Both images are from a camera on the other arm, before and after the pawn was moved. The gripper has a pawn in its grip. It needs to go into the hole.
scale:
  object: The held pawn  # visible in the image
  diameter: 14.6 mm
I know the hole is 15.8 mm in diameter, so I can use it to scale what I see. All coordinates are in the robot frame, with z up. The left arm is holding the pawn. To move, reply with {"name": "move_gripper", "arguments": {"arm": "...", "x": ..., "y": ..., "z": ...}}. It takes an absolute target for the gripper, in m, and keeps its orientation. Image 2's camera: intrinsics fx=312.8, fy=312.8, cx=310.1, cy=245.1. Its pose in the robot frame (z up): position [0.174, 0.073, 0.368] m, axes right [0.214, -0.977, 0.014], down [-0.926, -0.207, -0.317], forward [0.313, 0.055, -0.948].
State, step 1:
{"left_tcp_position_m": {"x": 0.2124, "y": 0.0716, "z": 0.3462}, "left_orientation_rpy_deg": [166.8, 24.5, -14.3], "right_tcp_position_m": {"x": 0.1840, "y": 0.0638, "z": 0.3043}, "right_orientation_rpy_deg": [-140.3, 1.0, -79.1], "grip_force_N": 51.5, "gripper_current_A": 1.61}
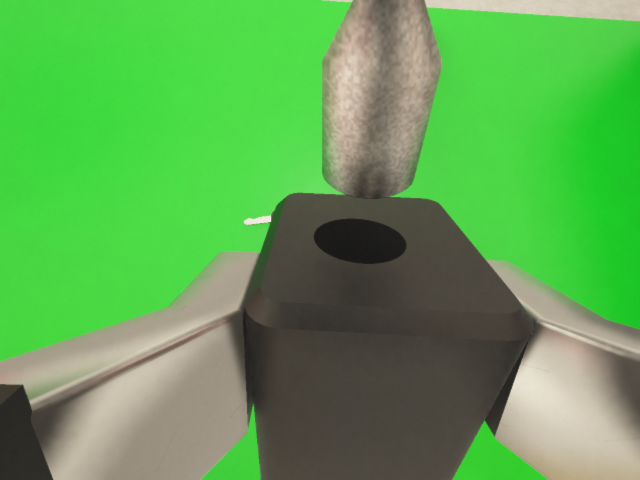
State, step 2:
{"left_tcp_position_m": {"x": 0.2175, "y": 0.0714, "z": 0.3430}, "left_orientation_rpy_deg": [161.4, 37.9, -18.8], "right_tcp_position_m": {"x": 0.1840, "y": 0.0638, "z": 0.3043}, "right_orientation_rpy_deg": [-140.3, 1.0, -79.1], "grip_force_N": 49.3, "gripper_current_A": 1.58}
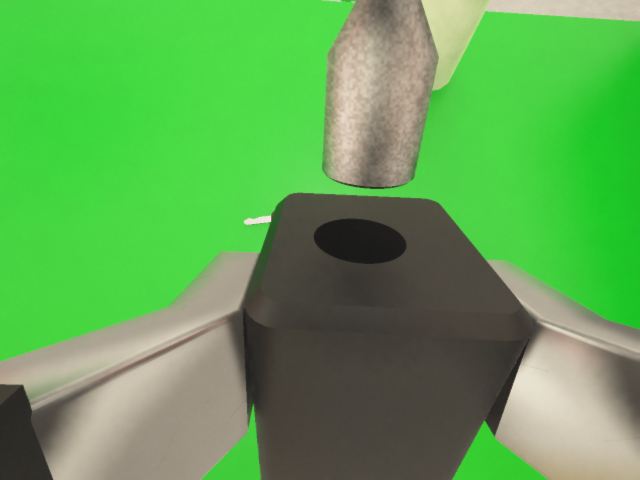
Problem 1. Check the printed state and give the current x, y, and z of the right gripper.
{"x": 0.1840, "y": 0.0638, "z": 0.3043}
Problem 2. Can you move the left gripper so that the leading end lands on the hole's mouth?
{"name": "move_gripper", "arguments": {"arm": "left", "x": 0.2089, "y": 0.0701, "z": 0.3363}}
